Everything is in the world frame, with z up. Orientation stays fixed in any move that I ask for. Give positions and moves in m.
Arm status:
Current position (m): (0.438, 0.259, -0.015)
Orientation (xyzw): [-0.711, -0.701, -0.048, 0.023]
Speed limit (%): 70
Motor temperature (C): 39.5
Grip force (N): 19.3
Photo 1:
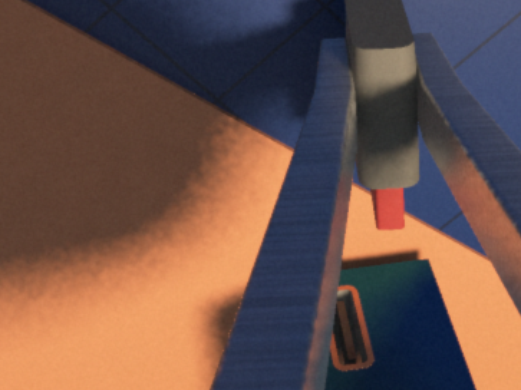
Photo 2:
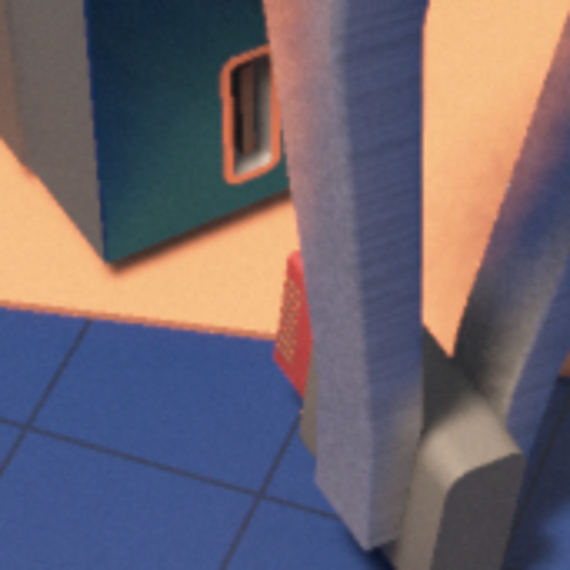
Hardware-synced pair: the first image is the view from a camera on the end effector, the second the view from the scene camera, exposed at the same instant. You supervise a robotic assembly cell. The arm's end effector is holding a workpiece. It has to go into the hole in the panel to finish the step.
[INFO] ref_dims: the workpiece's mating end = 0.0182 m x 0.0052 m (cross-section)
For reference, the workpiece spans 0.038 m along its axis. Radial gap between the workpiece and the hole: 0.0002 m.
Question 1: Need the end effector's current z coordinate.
-0.015 m

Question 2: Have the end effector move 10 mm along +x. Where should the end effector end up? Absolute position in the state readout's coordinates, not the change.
(0.448, 0.259, -0.015)

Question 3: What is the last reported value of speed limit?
70%
